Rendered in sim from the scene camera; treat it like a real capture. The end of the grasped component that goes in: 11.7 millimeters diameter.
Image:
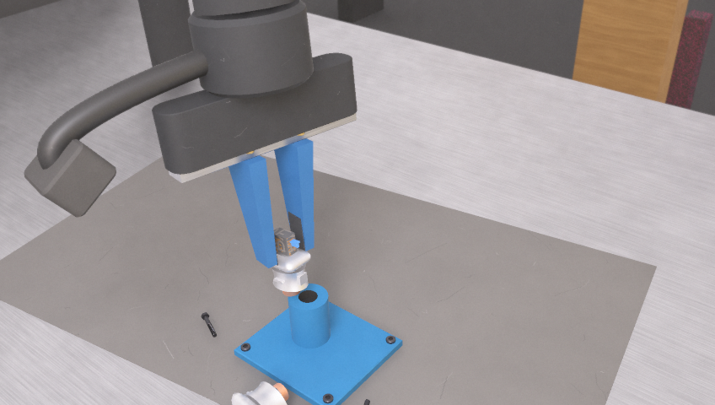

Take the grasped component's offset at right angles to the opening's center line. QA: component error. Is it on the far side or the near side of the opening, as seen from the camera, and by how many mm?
Far side, 5.4 mm

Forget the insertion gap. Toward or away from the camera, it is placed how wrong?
Too far away from the camera

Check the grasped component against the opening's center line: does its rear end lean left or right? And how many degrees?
left, 3 degrees

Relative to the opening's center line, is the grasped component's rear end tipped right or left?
left

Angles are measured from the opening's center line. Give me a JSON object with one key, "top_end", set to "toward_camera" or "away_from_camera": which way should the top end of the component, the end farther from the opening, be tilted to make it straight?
{"top_end": "toward_camera"}

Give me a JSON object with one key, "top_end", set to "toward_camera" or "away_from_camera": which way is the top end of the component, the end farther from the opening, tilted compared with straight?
{"top_end": "away_from_camera"}

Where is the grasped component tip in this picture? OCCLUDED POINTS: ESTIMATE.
(291, 291)

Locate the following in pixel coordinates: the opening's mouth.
(308, 296)

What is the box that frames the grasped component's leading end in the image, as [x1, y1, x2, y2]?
[283, 286, 300, 296]

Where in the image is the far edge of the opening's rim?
(307, 290)

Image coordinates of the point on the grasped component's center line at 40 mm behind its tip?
(283, 237)

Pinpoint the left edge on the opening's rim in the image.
(298, 297)

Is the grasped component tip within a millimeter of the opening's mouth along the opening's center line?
yes

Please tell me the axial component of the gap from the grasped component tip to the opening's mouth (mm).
0.8 mm

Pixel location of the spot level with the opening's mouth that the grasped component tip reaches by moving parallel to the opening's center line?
(292, 292)
